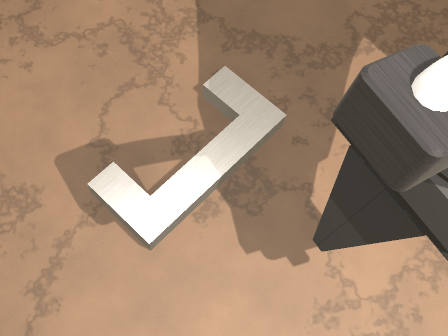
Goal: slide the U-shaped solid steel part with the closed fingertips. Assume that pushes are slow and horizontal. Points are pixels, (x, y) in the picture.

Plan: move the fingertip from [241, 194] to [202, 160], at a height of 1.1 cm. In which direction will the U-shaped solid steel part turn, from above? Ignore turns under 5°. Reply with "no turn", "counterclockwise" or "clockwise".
no turn
